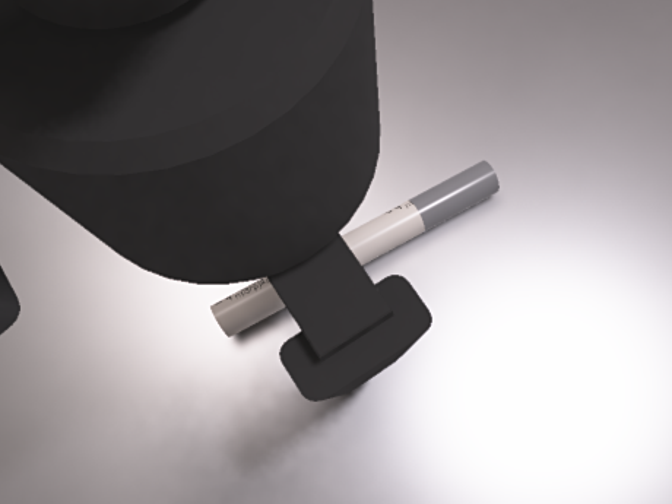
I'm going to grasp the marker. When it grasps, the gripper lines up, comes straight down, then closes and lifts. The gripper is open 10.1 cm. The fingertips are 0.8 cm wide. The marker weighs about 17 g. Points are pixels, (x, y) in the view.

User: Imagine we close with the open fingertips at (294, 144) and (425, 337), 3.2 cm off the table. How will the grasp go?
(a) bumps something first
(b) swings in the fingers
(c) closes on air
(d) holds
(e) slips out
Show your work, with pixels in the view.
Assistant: Way in: clear.
Between the pads: nothing. They close 1.6 cm short of it.
Answer: c
